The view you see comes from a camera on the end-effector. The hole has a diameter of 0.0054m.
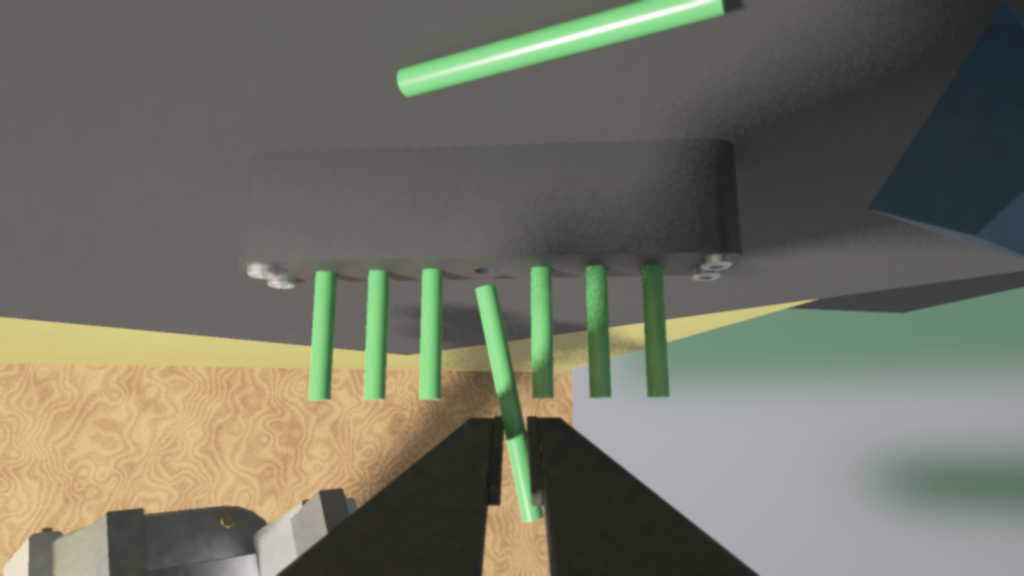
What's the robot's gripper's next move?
Swing the held rod's tail end 12° left and 3° towards the camera, pivoting on its tip. Shift the held rod 2.8 mm towards the camera. Then push it straight in.
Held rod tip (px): (485, 287)
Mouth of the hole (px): (486, 270)
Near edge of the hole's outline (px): (486, 267)
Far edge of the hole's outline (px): (486, 273)
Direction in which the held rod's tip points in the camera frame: [-0.21, -0.97, 0.16]
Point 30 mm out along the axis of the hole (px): (486, 411)
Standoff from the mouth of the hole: 3.1 mm
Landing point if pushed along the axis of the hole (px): (485, 273)
